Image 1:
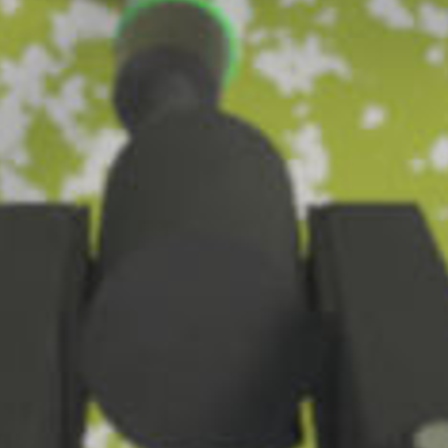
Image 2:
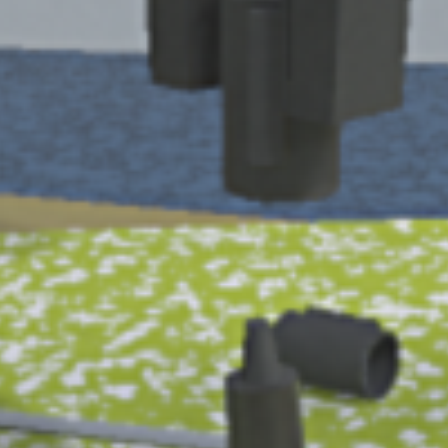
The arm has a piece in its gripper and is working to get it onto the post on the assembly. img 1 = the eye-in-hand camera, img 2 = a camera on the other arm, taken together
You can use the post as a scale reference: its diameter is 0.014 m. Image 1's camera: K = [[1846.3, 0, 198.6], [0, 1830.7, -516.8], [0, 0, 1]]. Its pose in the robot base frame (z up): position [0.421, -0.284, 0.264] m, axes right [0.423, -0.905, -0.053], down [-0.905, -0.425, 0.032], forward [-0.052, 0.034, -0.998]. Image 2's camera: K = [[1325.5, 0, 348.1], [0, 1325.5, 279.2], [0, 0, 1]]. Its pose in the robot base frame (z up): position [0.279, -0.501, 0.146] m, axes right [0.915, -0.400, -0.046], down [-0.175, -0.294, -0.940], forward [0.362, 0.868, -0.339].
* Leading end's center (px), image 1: [198, 203]
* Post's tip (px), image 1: [159, 133]
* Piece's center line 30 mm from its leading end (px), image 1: [199, 345]
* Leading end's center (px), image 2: [281, 187]
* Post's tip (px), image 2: [256, 321]
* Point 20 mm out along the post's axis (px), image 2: [248, 207]
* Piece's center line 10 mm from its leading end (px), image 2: [281, 126]
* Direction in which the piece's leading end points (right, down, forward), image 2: [-0.02, 0.94, 0.34]
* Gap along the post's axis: 23.6 mm
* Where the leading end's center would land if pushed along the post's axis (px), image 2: [290, 324]
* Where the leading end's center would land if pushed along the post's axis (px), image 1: [210, 113]

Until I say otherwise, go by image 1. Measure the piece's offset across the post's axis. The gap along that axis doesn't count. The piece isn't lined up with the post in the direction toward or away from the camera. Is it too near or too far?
Too near

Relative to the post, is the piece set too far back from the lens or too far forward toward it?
Too far forward toward the lens, 3.2 mm.

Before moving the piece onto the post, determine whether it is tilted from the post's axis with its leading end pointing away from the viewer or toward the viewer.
Away

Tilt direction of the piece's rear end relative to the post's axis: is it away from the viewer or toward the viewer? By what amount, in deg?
Toward, 3°

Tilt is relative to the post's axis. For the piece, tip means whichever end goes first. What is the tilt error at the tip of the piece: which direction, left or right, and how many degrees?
Left, 3°
